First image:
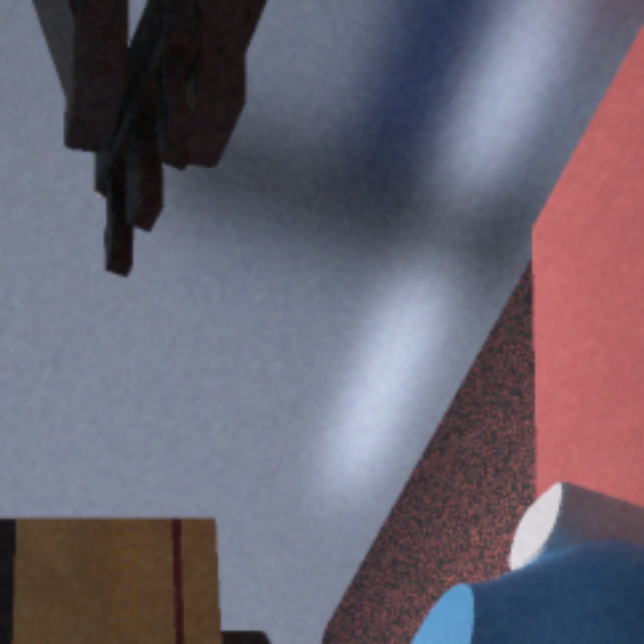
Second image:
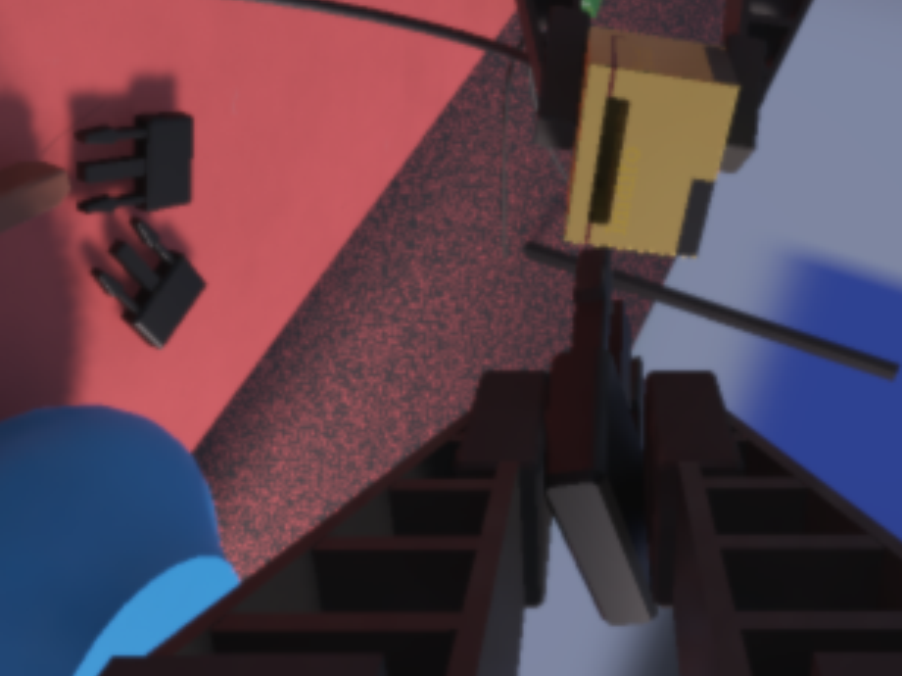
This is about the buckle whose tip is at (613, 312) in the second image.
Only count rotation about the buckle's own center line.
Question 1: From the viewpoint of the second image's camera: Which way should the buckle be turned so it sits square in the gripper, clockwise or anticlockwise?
clockwise

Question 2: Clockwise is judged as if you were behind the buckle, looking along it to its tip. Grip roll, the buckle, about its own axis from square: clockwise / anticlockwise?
anticlockwise

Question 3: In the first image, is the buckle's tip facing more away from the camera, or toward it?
toward

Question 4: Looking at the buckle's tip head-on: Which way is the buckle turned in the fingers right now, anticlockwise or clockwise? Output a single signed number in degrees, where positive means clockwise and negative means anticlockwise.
14
